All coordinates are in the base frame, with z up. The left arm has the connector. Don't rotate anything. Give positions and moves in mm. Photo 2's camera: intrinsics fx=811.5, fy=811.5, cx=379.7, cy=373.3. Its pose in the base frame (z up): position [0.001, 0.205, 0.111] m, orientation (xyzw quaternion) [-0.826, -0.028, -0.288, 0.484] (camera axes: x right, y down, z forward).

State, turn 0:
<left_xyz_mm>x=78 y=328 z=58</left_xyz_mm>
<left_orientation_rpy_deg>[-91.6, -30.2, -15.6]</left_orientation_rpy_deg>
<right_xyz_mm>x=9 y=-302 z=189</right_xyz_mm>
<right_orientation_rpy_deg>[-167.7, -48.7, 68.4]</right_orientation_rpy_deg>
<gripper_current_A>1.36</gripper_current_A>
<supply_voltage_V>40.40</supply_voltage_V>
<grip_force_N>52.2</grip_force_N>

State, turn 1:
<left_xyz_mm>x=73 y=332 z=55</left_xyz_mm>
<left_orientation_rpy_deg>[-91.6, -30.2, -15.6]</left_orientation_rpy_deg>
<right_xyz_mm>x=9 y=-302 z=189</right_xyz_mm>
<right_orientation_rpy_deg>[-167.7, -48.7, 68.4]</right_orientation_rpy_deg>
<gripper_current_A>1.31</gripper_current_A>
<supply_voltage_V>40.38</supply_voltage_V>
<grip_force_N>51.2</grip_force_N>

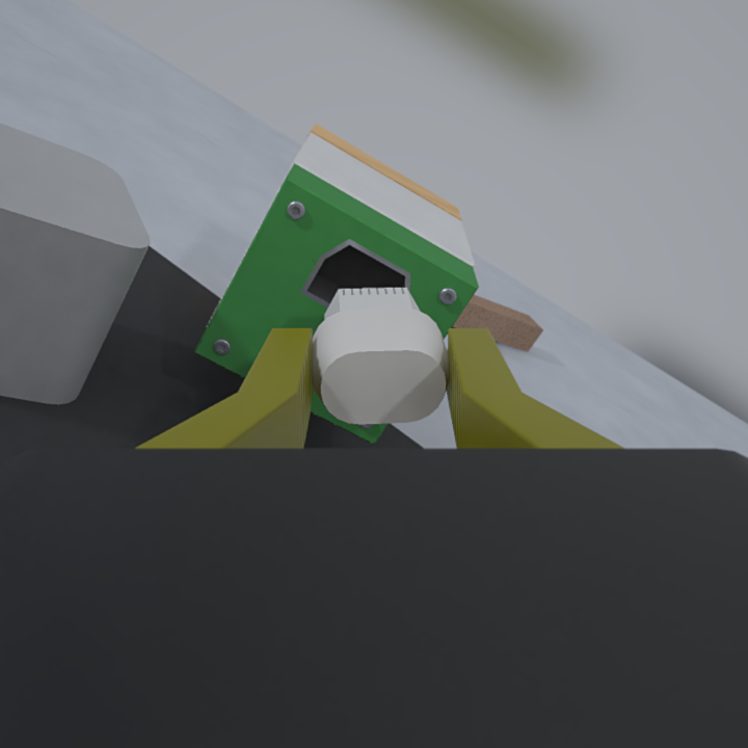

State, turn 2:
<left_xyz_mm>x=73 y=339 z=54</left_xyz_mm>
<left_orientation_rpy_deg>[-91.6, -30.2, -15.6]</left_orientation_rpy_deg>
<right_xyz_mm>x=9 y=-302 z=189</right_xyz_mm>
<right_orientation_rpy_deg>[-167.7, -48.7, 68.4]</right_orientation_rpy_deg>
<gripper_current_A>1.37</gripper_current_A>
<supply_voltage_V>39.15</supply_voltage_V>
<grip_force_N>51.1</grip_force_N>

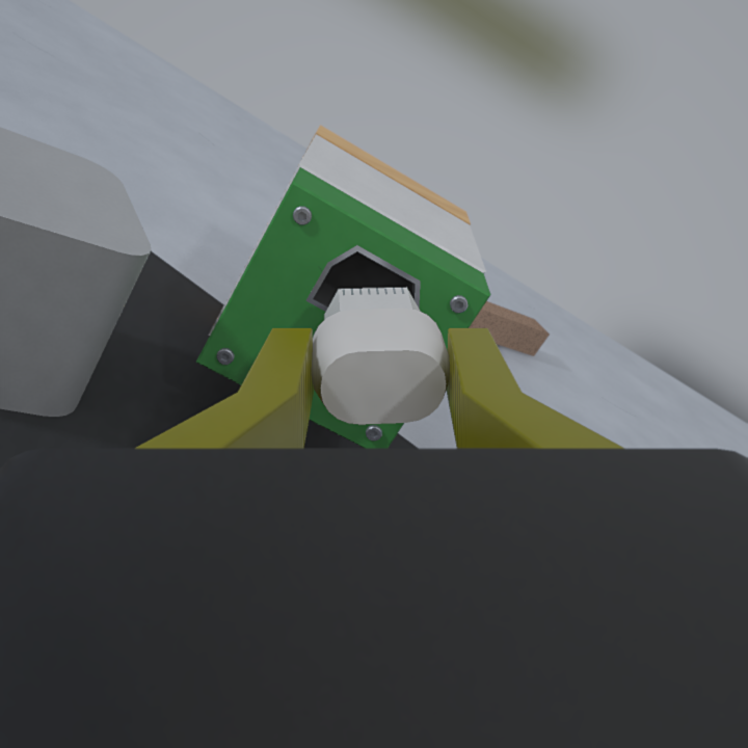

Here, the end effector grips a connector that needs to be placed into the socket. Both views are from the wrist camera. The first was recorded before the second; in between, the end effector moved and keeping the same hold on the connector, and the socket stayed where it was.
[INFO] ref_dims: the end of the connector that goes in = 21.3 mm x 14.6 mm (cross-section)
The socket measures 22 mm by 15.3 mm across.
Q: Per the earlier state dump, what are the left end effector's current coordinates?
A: x=73 y=339 z=54
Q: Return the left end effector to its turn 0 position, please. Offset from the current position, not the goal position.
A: x=5 y=-11 z=4
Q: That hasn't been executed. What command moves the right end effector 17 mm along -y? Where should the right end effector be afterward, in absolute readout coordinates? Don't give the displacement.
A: x=9 y=-319 z=189
